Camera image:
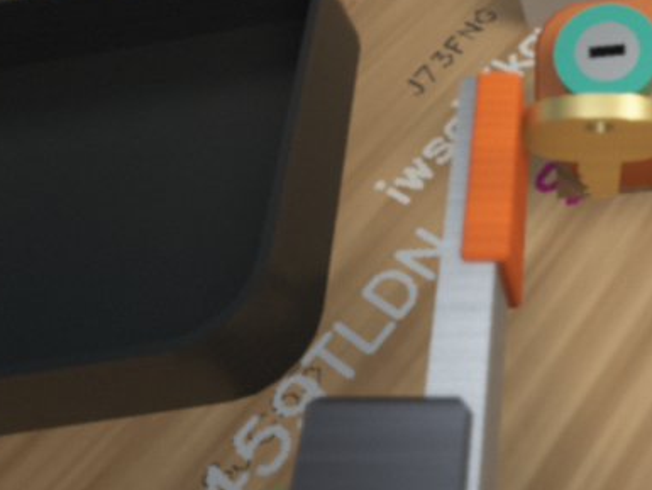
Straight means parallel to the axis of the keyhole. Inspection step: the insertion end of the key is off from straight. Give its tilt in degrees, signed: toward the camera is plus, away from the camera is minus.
-4°
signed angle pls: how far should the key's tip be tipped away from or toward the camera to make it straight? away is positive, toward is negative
-4°
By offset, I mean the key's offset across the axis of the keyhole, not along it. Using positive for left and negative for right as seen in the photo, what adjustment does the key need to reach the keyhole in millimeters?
-11 mm
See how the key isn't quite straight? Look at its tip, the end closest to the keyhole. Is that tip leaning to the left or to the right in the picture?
Left
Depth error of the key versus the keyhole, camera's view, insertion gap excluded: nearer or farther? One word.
nearer
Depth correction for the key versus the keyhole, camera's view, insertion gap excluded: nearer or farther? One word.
farther
